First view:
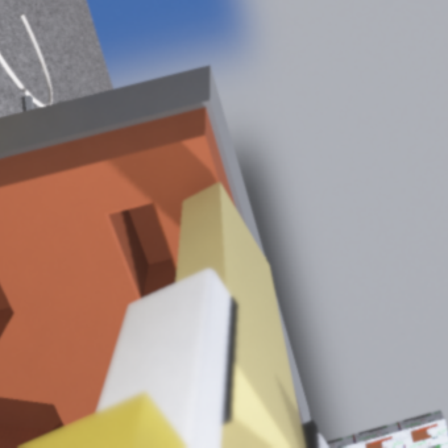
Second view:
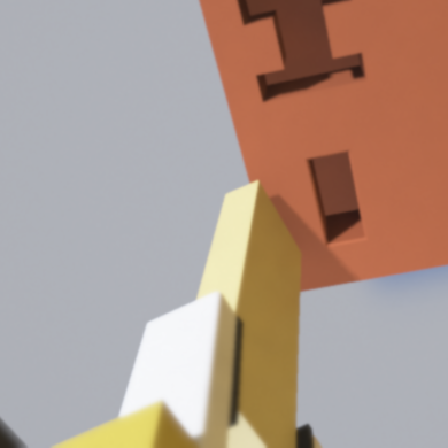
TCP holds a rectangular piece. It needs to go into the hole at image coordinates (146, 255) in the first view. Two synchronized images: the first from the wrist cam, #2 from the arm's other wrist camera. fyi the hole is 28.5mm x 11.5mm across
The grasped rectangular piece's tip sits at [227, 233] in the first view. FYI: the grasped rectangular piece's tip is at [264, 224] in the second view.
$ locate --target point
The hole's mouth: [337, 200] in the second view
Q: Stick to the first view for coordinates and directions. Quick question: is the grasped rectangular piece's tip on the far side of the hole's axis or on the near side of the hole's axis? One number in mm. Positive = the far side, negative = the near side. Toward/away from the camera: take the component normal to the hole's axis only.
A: -9.2
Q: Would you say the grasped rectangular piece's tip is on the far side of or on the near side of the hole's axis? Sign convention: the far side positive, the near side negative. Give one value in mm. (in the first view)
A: -9.2
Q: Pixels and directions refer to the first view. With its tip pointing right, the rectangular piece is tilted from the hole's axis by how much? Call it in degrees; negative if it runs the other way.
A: 0
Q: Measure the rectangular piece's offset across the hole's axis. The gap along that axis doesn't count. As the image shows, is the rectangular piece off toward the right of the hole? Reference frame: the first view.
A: Yes
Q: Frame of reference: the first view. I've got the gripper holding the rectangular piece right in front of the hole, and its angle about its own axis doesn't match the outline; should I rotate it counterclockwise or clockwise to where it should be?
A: Rotate it 13° clockwise.
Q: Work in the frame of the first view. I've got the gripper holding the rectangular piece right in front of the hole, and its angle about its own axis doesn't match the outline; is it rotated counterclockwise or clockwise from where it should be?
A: It's rotated 13° counterclockwise from where it should be.
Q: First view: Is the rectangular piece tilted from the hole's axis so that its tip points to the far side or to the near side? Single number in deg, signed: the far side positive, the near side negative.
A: 5
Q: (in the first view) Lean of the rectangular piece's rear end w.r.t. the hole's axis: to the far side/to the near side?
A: near side
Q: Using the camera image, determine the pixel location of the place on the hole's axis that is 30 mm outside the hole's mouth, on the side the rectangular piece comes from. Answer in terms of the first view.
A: [134, 327]
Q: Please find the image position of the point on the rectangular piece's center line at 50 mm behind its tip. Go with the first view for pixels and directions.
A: [235, 347]
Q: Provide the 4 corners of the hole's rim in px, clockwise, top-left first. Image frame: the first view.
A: [107, 215], [151, 204], [183, 293], [142, 304]
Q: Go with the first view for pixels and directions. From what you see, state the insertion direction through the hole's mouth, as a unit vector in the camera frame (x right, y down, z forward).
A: [-0.14, -0.36, 0.92]
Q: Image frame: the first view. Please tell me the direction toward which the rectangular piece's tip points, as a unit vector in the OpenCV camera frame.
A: [-0.15, -0.28, 0.95]
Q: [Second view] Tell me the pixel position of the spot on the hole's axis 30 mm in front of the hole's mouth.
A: [344, 253]
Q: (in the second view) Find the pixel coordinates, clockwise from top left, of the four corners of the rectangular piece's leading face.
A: [225, 194], [258, 180], [301, 252], [270, 265]
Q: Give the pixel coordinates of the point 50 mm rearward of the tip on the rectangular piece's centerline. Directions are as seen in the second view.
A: [247, 350]
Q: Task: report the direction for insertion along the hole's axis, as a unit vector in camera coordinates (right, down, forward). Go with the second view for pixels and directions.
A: [0.00, -0.39, 0.92]
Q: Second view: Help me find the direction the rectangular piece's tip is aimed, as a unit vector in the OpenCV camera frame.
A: [0.01, -0.46, 0.89]
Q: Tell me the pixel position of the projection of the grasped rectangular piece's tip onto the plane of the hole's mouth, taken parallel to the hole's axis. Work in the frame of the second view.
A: [265, 219]
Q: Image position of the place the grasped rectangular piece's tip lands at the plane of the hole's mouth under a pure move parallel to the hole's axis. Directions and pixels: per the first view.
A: [227, 228]
